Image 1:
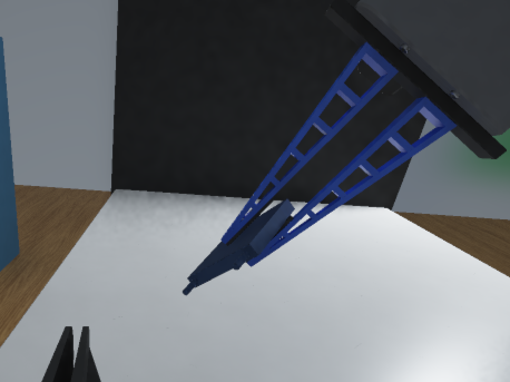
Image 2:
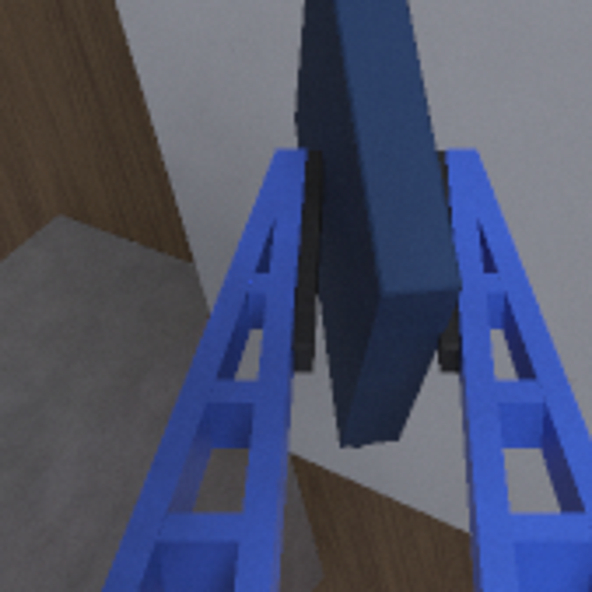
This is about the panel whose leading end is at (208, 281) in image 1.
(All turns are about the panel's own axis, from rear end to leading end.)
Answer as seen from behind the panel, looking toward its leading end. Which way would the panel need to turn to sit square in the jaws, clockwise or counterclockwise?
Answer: Clockwise

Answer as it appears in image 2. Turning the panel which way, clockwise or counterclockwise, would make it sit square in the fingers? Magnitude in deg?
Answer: 9° clockwise

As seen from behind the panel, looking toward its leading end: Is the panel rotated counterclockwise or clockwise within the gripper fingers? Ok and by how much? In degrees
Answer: 9° counterclockwise

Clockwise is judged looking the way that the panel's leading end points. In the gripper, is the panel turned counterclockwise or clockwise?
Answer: Counterclockwise
